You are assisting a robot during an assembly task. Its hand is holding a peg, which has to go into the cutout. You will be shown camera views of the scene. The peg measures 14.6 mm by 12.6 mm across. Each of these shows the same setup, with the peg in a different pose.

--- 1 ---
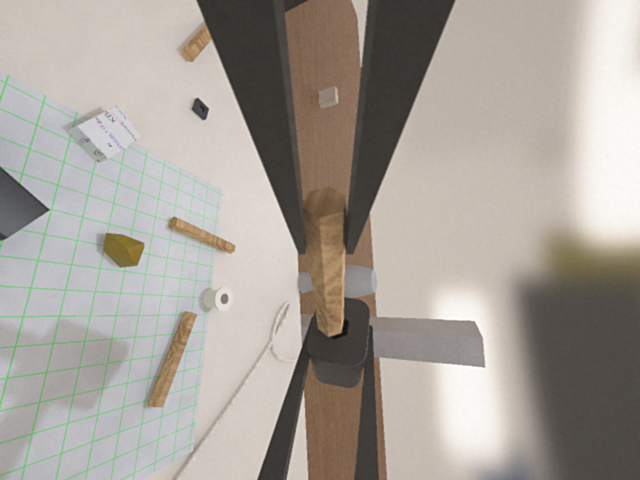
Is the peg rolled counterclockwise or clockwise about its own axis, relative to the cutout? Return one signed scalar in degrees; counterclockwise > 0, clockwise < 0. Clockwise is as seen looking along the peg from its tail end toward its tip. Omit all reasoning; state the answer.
-1
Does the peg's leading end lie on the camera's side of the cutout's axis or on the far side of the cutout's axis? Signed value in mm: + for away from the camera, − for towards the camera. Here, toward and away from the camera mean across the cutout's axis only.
0.4
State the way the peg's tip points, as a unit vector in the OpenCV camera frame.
[0.05, 0.65, 0.76]

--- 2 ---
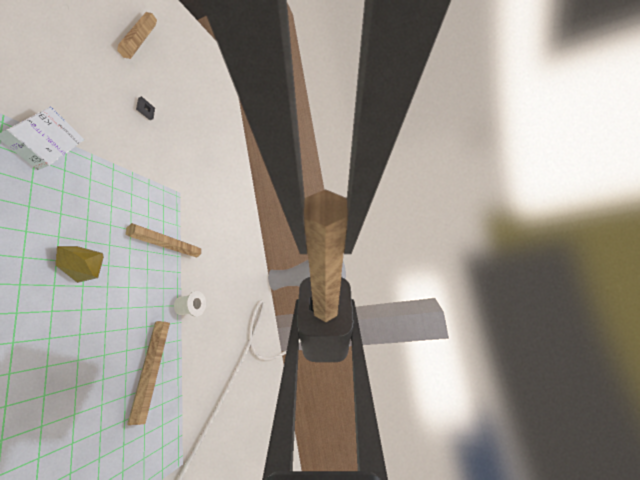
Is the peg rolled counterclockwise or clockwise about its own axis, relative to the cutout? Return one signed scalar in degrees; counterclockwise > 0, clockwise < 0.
0
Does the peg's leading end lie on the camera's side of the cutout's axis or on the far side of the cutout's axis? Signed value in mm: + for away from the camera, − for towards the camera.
-4.2
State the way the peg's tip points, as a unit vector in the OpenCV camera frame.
[0.02, 0.54, 0.84]

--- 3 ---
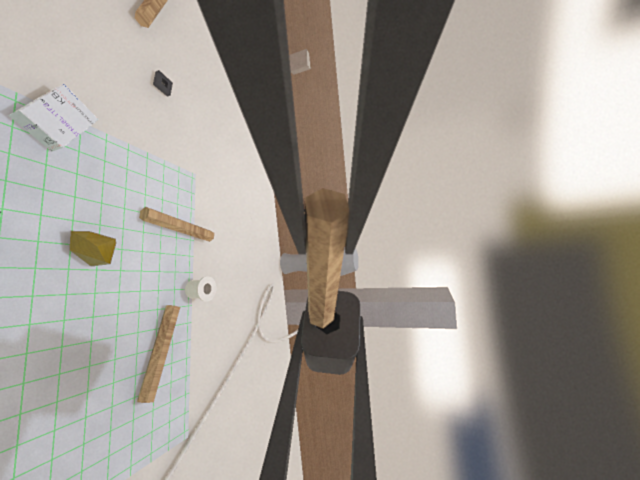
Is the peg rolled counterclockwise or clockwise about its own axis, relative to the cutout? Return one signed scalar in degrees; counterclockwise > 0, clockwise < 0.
16
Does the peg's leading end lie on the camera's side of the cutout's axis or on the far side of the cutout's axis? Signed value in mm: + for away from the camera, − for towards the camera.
2.6
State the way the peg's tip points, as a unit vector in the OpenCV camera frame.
[-0.02, 0.59, 0.81]

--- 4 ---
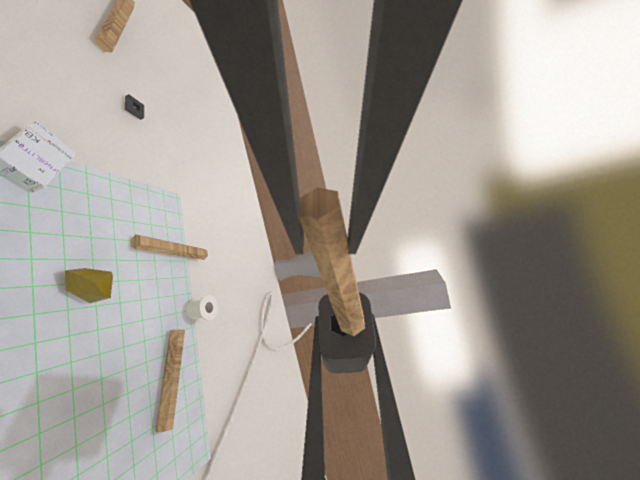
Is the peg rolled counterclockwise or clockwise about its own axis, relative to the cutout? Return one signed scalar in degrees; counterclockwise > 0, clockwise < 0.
0
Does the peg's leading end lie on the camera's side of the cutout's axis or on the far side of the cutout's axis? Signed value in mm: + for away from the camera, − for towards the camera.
-2.0
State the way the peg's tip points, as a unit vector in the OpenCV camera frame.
[0.21, 0.63, 0.74]

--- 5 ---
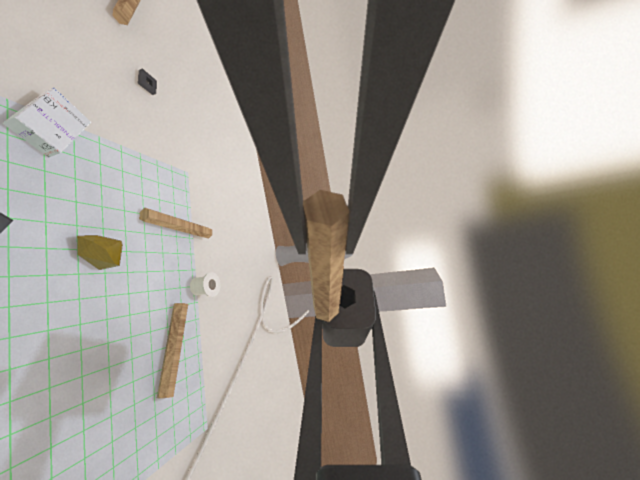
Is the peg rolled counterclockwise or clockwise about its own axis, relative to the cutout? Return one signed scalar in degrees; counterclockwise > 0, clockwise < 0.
14
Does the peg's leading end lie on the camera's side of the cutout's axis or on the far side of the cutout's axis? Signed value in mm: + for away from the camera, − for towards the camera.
-11.0
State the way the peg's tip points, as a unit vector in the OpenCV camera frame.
[0.02, 0.54, 0.84]

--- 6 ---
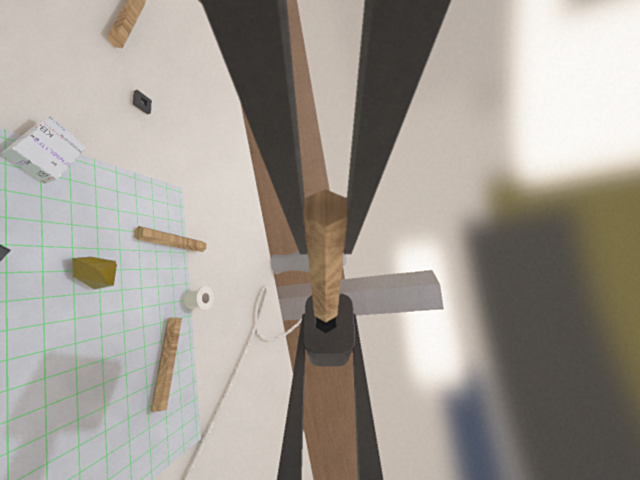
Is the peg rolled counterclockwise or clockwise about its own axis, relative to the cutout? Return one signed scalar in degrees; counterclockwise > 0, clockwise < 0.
0
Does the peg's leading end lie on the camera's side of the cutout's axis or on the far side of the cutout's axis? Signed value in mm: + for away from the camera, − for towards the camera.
0.0
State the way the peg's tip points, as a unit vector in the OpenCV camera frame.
[0.02, 0.54, 0.84]

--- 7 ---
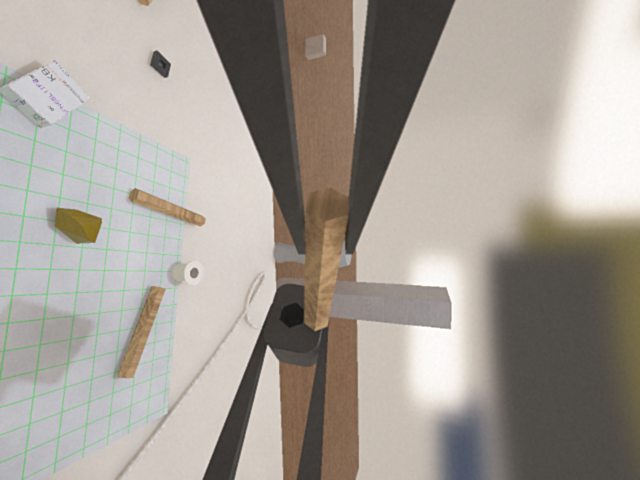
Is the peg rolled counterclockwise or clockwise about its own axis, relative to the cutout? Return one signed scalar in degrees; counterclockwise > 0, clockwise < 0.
3
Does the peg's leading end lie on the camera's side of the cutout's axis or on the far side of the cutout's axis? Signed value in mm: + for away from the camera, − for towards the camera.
-4.9
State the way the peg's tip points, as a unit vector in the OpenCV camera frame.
[-0.05, 0.61, 0.79]

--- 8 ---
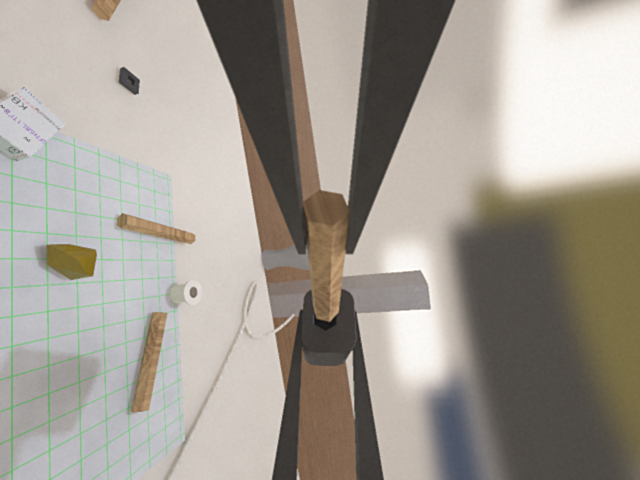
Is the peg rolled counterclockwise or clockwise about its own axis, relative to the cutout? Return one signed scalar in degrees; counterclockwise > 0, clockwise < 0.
16
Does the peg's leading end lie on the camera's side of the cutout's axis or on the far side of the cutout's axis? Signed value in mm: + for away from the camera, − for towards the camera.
1.8
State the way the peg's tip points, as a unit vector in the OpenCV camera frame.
[0.02, 0.54, 0.84]
